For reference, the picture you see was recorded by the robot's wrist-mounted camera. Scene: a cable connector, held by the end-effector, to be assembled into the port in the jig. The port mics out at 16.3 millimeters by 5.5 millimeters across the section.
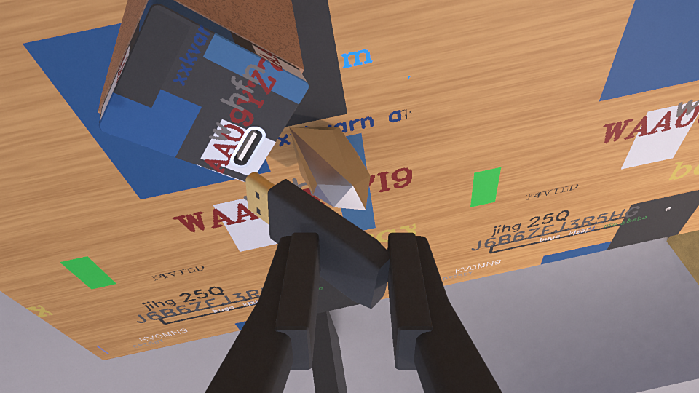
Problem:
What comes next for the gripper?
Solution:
Swing the cable connector's back end 30.5° left and 13.2° closer to the camera, pivoting on its tip. Turn it 34.6° clockwise, as seen from its back end. Move the cable connector 2.8 mm right and 3.3 mm farther from the camera. Then push it straight in.
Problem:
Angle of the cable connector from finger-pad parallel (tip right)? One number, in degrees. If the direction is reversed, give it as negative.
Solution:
-50.2
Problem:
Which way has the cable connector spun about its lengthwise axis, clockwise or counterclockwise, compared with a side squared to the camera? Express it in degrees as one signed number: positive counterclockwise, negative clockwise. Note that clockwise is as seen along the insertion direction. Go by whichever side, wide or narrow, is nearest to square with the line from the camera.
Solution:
-33.9
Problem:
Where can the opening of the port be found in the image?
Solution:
(247, 147)
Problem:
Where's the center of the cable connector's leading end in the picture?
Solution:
(252, 191)
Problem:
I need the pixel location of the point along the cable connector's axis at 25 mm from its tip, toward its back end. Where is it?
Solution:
(309, 231)
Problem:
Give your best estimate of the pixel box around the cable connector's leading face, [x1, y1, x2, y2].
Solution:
[245, 171, 258, 209]
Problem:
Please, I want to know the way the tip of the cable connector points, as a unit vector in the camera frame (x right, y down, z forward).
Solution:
[-0.77, -0.49, 0.41]
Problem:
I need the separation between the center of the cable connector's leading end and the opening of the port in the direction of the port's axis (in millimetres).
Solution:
32.1
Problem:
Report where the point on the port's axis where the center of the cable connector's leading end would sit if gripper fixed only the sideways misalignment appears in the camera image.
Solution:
(263, 196)
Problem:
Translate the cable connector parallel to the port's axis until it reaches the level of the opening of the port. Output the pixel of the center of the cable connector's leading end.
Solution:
(238, 142)
